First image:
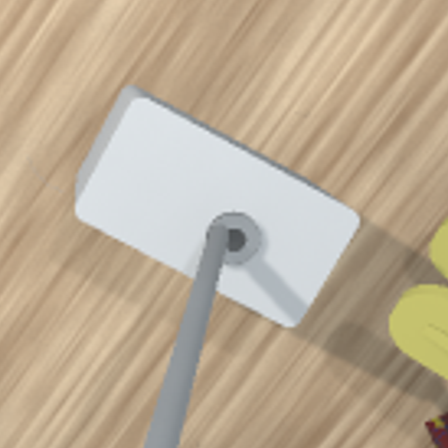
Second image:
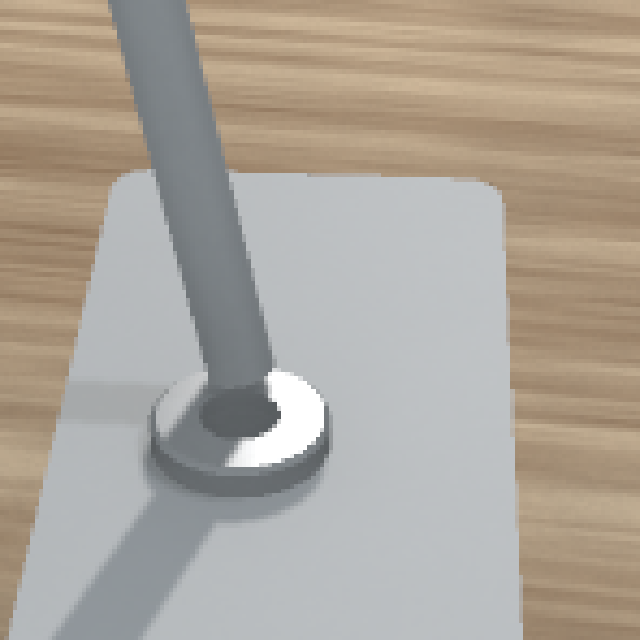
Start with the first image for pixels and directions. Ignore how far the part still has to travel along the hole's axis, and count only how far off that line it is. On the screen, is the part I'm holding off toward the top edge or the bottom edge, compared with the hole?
top
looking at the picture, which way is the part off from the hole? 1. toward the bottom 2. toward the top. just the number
2
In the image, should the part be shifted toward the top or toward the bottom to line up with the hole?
Toward the bottom
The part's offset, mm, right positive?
-3.6 mm
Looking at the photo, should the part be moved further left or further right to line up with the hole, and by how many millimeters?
Further right, 3.6 mm
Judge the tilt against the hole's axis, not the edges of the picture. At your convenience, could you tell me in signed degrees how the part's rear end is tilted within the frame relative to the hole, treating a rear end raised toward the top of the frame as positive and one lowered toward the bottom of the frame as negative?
-7.3°
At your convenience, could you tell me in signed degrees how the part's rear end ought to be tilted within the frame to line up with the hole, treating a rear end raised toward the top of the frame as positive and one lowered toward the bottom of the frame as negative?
+7.3°
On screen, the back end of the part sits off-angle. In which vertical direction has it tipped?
Down
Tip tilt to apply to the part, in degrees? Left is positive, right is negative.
+12.8°
